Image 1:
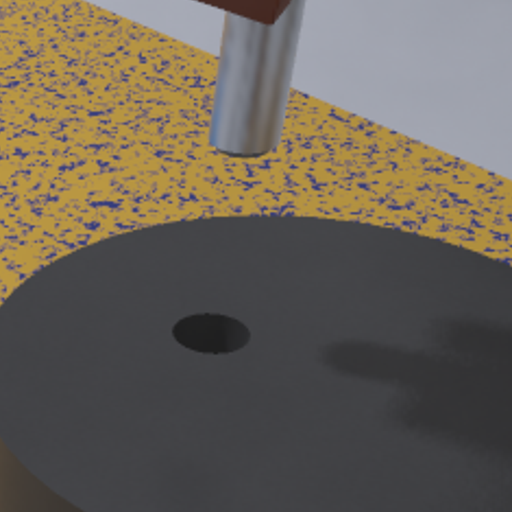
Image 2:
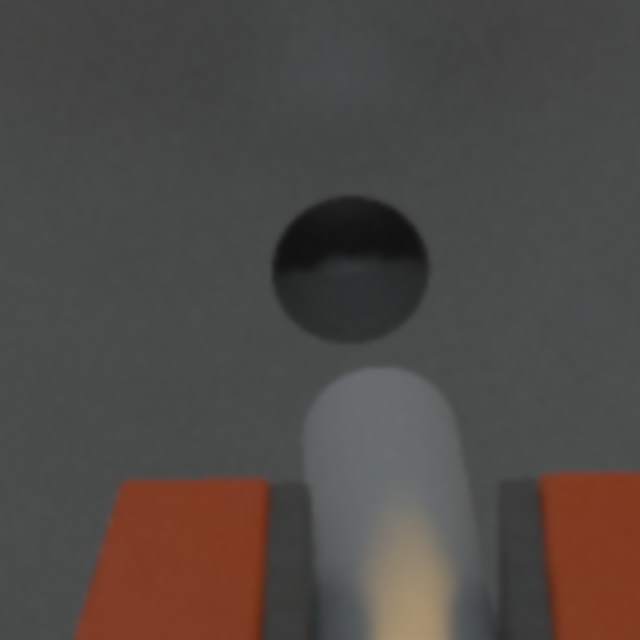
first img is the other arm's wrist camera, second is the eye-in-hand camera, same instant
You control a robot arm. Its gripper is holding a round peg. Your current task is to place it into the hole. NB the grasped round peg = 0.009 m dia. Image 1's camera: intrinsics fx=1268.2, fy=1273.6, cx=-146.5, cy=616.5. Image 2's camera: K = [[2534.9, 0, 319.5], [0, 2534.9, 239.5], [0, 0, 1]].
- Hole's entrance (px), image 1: (211, 333)
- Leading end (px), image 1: (242, 146)
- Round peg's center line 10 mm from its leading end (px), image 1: (255, 66)
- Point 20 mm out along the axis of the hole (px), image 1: (232, 199)
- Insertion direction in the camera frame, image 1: [0.06, 0.72, 0.69]
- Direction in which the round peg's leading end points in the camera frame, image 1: [0.06, 0.72, 0.69]
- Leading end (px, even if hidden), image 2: (379, 432)
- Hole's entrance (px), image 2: (350, 270)
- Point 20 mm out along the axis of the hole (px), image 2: (363, 384)
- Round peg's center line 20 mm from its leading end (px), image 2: (399, 592)
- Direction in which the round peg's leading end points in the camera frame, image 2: [-0.03, -0.33, 0.94]
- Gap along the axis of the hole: 27.0 mm
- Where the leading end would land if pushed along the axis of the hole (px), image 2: (359, 271)
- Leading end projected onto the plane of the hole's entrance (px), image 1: (213, 331)

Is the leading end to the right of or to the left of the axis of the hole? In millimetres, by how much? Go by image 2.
Right, 0.6 mm
